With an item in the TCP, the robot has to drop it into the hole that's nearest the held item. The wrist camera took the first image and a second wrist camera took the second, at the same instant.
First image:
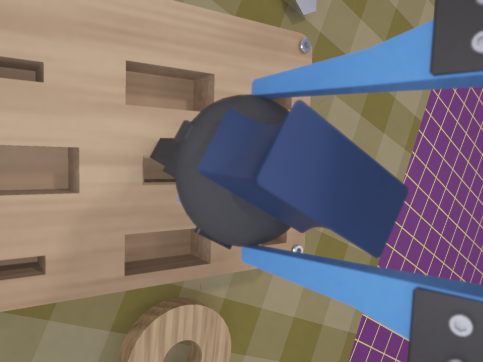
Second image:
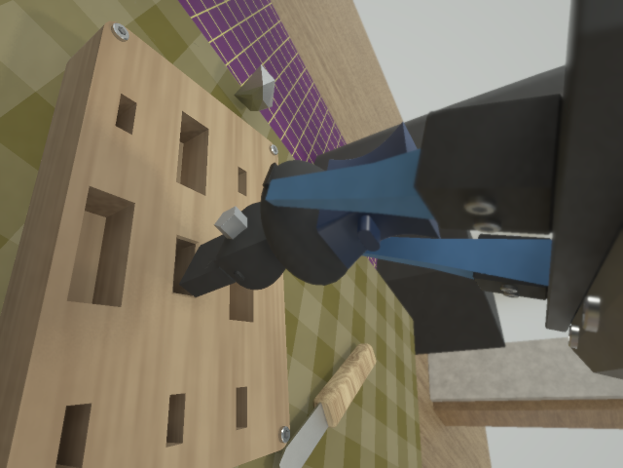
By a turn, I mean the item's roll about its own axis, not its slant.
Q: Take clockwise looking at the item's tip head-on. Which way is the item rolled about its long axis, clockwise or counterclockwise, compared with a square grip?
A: counterclockwise
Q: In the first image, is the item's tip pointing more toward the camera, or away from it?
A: away
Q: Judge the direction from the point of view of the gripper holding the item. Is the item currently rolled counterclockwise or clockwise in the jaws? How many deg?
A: clockwise, 25 degrees
